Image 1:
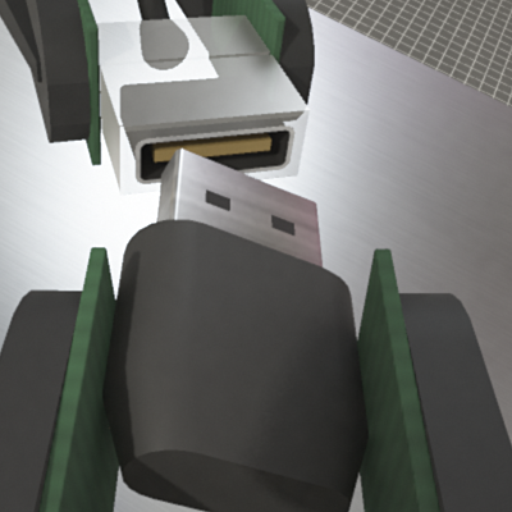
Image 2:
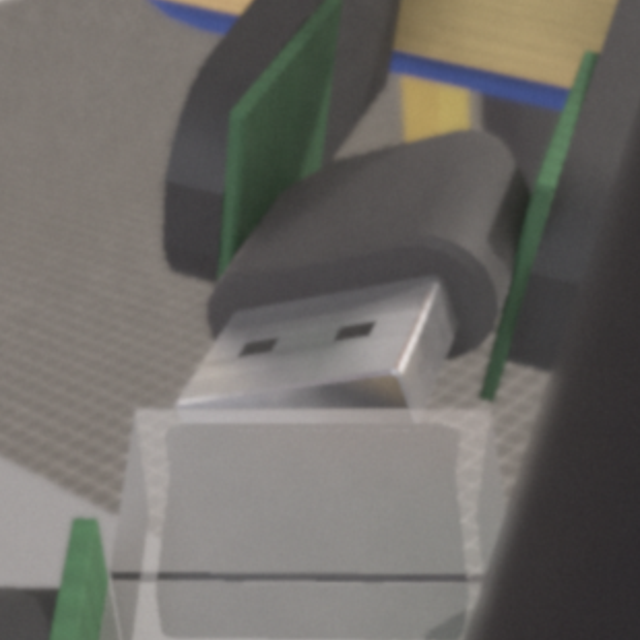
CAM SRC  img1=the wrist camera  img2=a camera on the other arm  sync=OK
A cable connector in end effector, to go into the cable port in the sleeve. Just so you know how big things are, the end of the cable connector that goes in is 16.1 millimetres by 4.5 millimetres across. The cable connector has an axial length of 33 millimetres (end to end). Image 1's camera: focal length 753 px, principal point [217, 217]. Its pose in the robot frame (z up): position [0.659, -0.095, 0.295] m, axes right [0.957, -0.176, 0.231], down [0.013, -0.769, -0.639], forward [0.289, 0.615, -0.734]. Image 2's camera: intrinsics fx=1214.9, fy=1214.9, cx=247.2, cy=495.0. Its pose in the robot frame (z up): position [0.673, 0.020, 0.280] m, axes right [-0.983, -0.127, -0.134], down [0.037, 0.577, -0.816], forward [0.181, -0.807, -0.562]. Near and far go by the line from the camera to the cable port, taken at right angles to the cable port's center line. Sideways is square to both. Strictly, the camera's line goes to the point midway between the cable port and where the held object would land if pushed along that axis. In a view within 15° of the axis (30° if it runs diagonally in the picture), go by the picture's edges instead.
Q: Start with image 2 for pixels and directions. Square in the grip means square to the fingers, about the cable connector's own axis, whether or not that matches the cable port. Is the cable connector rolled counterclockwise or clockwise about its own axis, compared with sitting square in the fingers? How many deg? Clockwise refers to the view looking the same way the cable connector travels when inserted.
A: 28° clockwise

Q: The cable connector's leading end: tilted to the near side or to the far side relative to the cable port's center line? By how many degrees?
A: 5° to the near side

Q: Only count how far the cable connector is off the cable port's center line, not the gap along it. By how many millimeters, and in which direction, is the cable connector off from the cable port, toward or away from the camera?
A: 1 mm away from the camera

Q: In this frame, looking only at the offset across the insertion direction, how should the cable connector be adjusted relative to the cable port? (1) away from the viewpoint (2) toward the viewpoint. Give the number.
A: 2

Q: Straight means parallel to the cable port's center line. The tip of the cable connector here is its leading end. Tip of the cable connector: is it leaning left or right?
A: Left.

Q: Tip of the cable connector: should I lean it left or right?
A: Right.

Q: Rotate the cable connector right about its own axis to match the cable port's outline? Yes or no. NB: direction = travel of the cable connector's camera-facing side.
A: yes
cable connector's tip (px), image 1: [240, 189]
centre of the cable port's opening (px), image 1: [215, 154]
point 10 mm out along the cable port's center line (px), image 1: [244, 214]
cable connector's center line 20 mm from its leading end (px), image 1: [239, 349]
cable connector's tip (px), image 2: [291, 416]
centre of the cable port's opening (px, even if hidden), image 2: [311, 459]
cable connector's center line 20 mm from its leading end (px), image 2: [372, 262]
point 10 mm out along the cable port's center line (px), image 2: [311, 353]
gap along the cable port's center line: 5 mm
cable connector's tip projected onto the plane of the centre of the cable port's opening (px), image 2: [290, 471]
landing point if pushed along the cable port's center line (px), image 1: [226, 161]

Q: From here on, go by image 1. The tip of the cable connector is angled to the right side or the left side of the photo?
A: It is angled to the right side.
